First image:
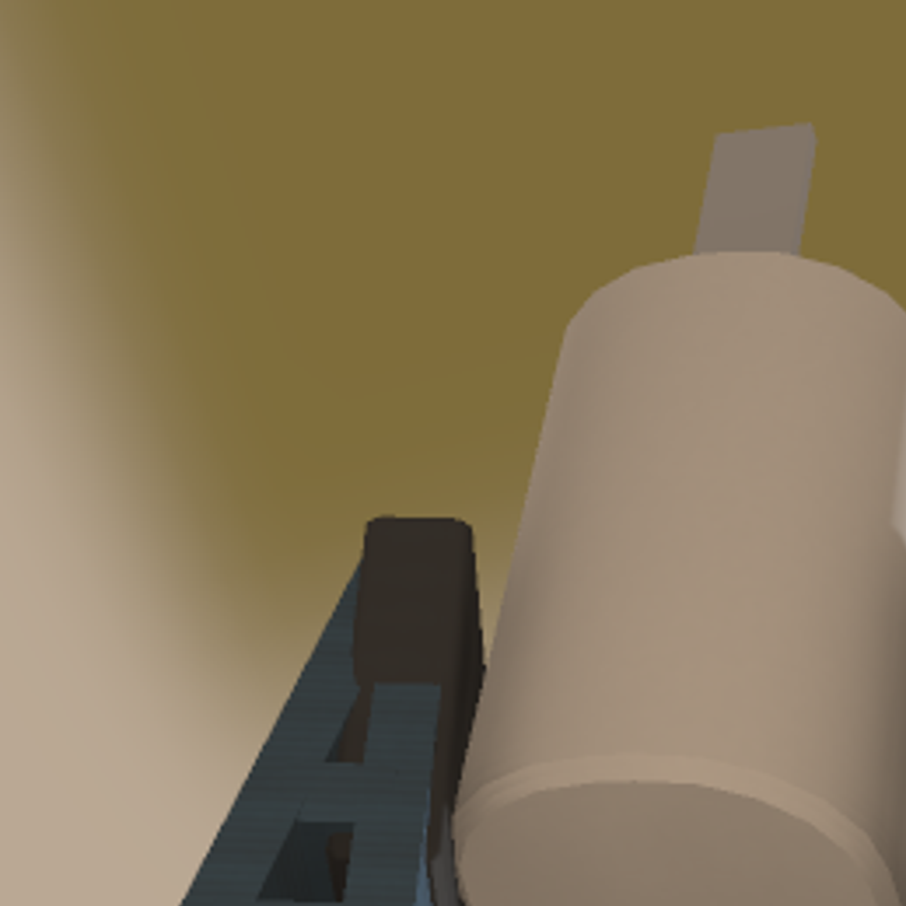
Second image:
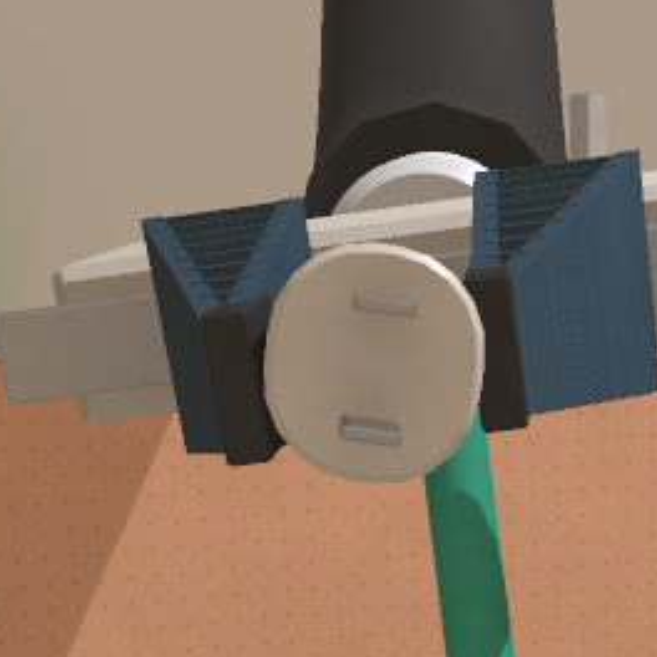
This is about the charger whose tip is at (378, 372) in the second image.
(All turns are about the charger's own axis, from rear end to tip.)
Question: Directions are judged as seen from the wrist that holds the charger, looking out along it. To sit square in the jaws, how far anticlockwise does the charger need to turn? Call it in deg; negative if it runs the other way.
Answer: -15
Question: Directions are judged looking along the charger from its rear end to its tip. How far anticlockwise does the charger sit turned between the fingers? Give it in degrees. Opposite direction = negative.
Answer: 15
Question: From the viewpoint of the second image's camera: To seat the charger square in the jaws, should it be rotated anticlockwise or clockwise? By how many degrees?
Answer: Anticlockwise, 15°
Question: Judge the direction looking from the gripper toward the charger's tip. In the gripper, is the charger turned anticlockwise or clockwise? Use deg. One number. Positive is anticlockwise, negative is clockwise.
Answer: 15
